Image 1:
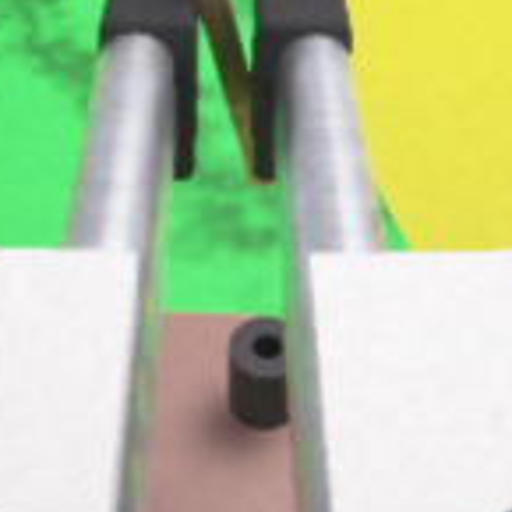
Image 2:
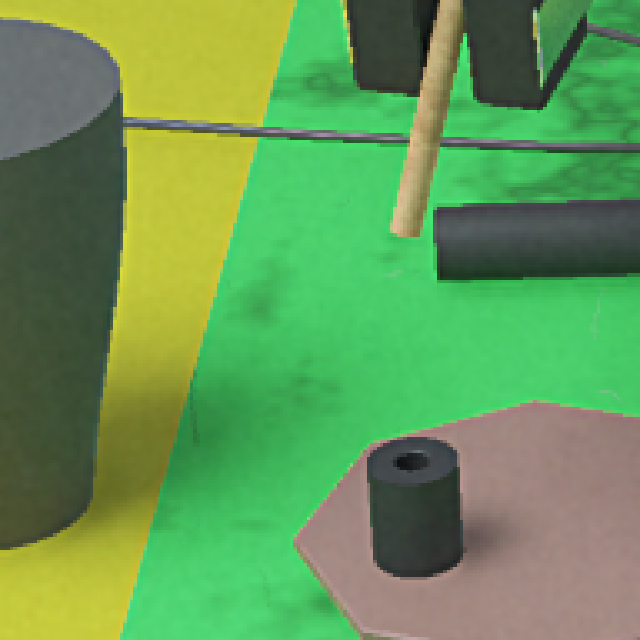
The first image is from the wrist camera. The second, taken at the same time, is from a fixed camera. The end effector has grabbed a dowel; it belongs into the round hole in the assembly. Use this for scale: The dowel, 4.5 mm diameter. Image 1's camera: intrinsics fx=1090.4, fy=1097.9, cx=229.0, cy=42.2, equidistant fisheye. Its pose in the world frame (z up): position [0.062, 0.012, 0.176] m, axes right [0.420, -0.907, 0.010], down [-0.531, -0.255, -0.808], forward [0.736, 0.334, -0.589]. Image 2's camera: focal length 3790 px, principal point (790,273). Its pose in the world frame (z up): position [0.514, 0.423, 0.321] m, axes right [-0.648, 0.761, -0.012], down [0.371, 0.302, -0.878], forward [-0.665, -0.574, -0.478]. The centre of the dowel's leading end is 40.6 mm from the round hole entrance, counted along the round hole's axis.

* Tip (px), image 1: (262,175)
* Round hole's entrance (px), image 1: (267,346)
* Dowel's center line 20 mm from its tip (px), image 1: (240,98)
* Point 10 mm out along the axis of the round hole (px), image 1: (269,310)
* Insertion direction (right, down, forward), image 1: [-0.01, 0.81, 0.59]
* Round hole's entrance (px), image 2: (412,460)
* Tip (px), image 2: (406,231)
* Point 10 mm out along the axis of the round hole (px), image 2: (408,404)
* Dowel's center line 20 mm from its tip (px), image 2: (433,104)
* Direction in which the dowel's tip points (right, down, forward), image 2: [-0.23, 0.92, 0.30]
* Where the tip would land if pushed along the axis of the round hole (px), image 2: (422,467)
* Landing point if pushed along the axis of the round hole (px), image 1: (255,339)
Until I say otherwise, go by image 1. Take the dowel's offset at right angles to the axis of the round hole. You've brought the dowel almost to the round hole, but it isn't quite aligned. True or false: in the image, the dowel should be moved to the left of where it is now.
False
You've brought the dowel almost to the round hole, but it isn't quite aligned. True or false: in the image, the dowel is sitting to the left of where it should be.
True
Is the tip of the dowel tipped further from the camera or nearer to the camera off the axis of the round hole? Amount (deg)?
Further, 14°
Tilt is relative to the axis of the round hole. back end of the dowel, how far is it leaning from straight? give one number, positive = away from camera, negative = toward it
-14°
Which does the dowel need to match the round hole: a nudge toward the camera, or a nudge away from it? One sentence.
It needs a nudge toward the camera.
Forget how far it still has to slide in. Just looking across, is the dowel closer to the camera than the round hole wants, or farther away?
farther away
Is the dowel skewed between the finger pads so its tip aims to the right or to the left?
Right
